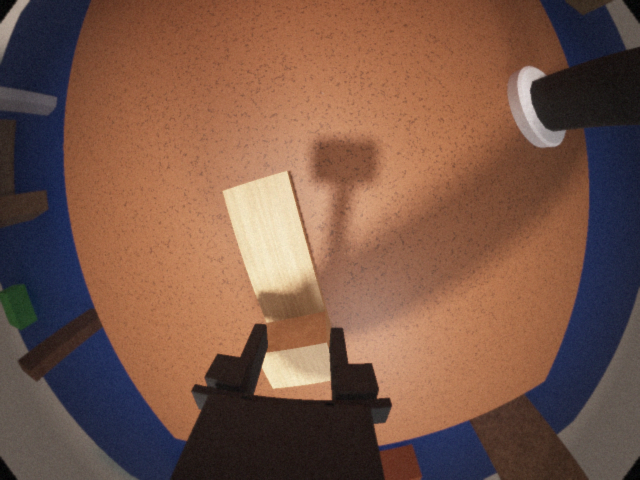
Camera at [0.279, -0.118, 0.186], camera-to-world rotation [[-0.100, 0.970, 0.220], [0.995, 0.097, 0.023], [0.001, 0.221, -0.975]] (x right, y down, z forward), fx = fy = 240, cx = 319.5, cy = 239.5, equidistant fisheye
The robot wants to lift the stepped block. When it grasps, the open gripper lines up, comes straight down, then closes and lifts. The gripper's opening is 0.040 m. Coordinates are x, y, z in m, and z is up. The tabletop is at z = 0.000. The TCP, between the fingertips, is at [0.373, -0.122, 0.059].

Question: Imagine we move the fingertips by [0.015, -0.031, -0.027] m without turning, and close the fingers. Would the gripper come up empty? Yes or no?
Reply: Yes

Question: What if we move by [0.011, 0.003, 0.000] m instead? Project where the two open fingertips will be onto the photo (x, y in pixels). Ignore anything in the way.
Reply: [271, 349] and [331, 352]

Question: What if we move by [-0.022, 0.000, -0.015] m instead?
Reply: [272, 295] and [332, 298]

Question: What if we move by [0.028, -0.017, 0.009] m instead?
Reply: [242, 370] and [300, 376]

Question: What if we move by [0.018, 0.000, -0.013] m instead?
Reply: [271, 345] and [326, 348]

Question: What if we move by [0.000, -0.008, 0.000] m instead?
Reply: [255, 333] and [317, 337]

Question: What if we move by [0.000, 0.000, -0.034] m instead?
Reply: [276, 309] and [328, 312]
